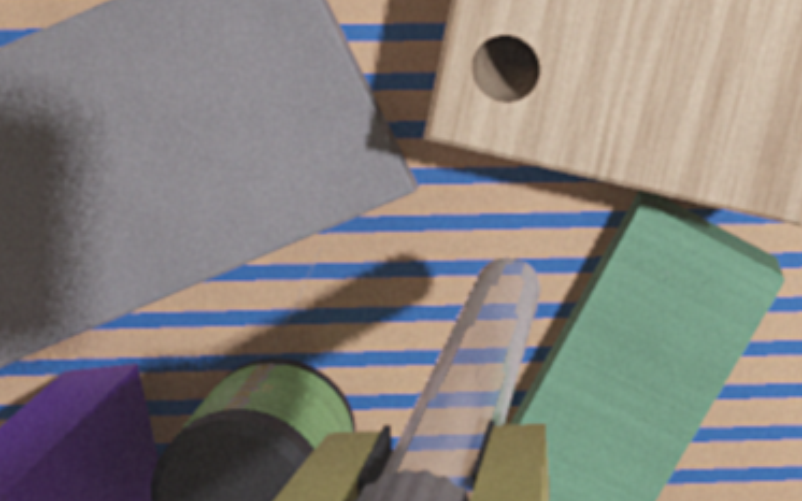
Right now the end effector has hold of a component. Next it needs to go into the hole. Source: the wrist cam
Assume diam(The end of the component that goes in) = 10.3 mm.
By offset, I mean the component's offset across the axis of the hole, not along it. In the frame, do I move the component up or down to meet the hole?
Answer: up
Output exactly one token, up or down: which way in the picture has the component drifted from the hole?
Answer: down
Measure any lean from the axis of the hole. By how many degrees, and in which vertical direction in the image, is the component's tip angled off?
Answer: 2.0° down
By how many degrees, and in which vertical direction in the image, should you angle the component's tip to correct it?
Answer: 2.0° up
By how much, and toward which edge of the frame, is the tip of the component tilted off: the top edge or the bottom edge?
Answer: 2.0° toward the bottom edge
